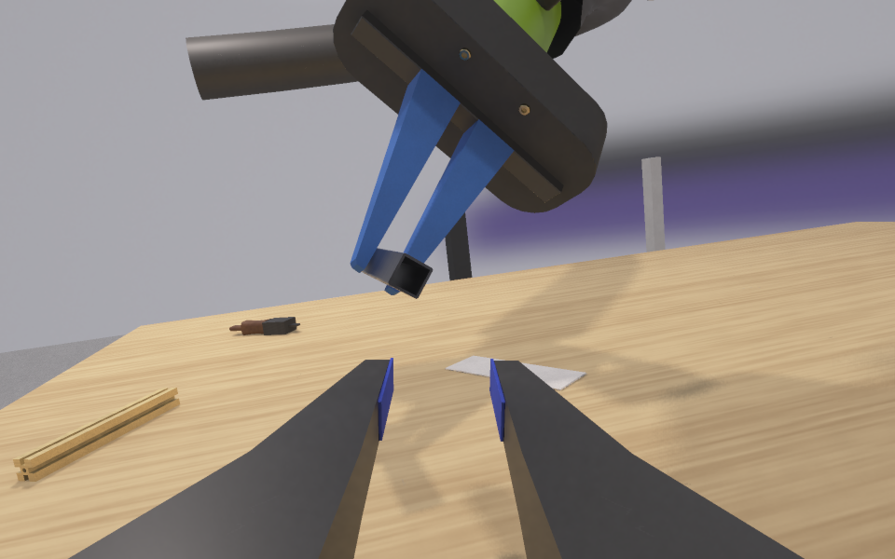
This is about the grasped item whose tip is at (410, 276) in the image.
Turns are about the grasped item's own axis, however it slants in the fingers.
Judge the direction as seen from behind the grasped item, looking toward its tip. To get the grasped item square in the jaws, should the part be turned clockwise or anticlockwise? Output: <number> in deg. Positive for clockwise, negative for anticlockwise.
-6.9
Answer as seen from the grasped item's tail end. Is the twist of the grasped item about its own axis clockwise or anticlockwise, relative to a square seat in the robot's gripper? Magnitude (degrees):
clockwise, 6.9 degrees
